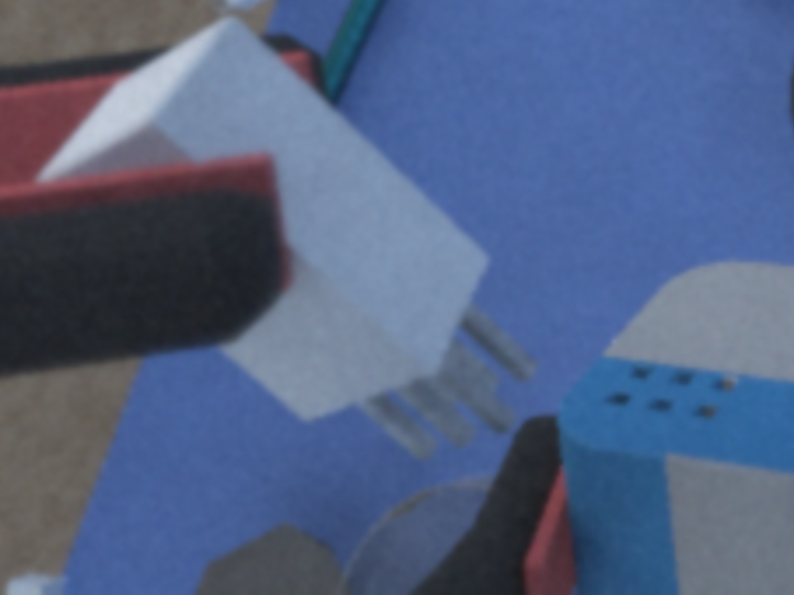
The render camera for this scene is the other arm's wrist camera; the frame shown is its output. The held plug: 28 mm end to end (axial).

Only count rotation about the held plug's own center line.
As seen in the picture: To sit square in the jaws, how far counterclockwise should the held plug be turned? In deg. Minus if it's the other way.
30
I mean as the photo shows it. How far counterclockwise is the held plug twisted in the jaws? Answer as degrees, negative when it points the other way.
-30
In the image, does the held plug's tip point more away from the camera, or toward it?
Away
